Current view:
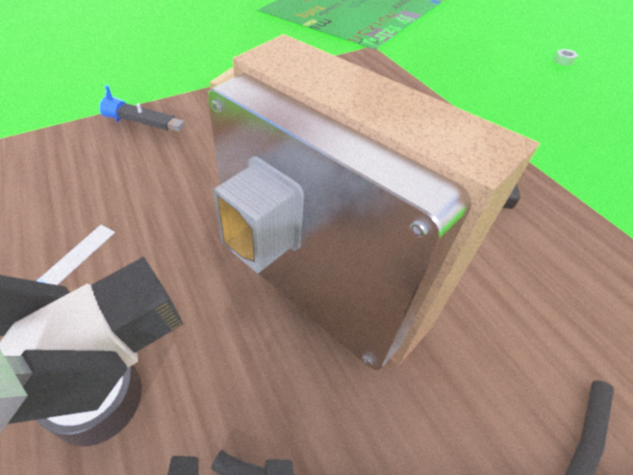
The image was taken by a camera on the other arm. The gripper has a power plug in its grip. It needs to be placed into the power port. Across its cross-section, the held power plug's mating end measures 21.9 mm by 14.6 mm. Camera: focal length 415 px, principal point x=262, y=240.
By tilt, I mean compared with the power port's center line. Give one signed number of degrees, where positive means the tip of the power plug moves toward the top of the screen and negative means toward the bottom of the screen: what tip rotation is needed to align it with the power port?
6
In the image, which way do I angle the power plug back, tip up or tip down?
Tip up
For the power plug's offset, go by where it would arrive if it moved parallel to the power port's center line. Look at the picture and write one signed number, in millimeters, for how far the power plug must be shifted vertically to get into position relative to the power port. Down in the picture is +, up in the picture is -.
-3 mm
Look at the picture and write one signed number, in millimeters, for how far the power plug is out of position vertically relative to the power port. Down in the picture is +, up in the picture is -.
+3 mm
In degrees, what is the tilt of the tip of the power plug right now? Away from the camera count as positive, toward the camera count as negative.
-13°
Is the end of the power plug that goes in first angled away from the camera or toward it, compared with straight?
toward
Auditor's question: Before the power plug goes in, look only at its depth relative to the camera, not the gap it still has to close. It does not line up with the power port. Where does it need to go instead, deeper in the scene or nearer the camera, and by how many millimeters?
Deeper in the scene, 3 mm
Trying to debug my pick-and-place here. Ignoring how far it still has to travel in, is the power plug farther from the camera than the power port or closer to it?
Closer
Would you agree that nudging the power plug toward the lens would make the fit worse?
Yes
